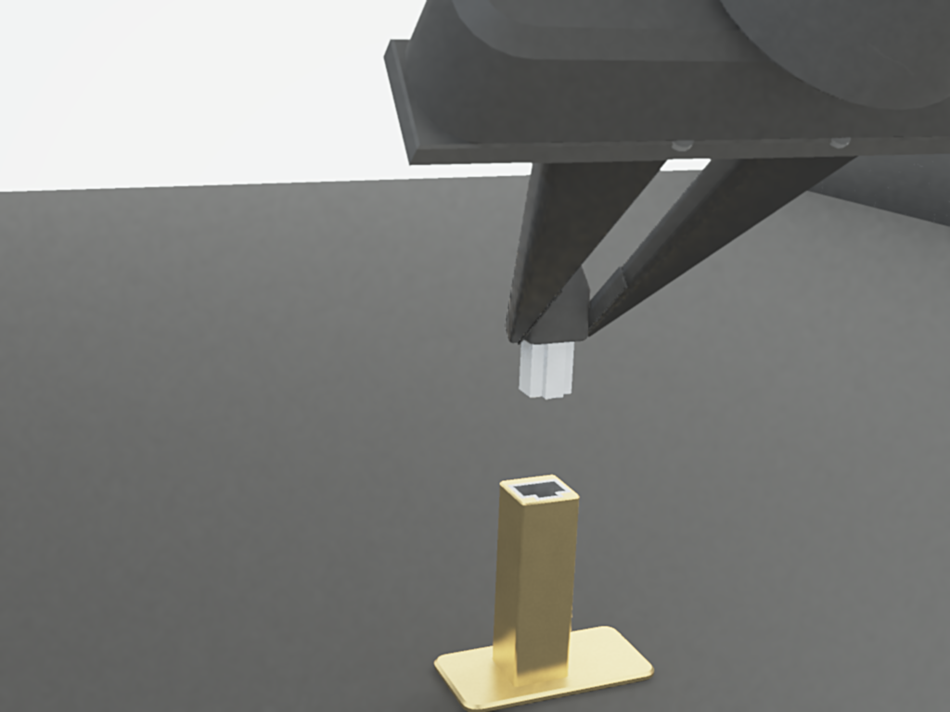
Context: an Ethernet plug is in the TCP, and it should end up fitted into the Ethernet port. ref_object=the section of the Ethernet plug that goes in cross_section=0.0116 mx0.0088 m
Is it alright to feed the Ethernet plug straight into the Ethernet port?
Yes. It's lined up and straight, so push it straight in.

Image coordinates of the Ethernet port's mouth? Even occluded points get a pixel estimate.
(539, 488)

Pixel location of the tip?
(544, 391)

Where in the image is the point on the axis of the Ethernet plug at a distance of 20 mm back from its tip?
(549, 316)

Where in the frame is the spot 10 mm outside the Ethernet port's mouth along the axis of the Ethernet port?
(541, 453)

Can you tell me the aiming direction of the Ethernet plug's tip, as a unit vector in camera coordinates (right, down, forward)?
[-0.04, 0.96, 0.29]

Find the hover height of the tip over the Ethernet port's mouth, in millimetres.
26.9 mm

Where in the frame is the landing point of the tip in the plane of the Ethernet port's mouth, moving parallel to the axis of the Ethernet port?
(539, 489)
